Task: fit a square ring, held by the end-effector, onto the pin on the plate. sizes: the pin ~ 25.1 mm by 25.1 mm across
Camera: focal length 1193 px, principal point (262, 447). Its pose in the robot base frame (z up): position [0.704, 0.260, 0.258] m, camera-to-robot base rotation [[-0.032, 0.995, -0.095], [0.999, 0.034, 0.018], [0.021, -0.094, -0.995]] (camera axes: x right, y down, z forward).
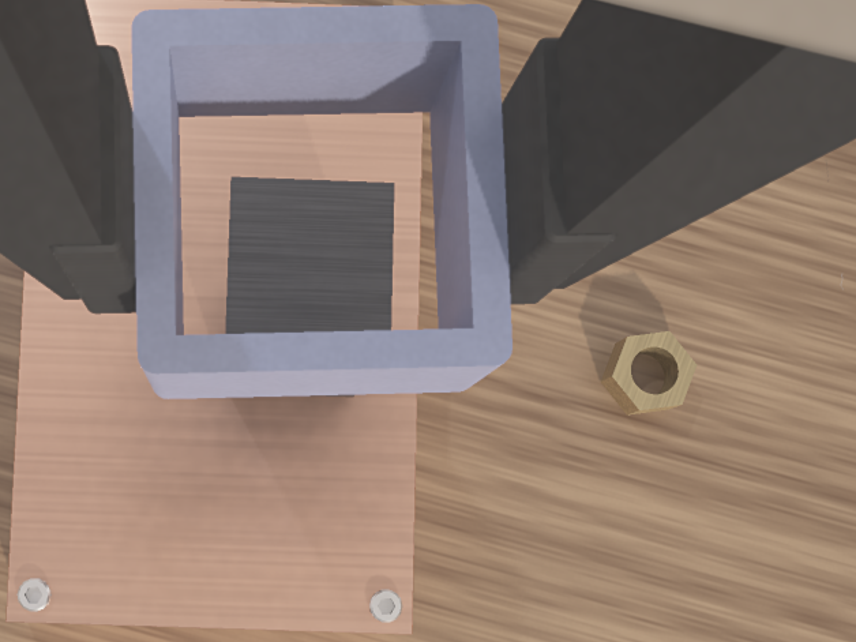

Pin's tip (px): (310, 260)
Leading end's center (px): (308, 237)
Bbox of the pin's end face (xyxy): [225, 176, 394, 344]
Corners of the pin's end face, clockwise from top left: (230, 176), (394, 182), (391, 344), (225, 338)
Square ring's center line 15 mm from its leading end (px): (316, 201)
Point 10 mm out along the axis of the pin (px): (314, 242)
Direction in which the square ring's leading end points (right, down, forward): [-0.02, 0.09, 1.00]
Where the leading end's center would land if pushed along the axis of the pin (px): (293, 306)
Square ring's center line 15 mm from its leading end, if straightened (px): (316, 199)
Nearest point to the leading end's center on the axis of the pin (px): (330, 178)
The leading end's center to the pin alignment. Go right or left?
Right
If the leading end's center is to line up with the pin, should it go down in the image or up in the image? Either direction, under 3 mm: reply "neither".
Up
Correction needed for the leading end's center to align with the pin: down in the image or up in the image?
Up
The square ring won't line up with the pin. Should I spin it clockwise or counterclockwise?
Spin it 3° clockwise.
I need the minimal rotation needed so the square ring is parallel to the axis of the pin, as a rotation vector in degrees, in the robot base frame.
[0, 0, 0]
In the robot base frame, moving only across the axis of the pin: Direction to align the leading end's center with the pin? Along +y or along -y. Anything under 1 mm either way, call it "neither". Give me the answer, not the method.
+y
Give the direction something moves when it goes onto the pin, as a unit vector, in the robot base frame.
[0.00, 0.00, -1.00]
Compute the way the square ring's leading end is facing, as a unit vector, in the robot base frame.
[-0.01, 0.00, -1.00]
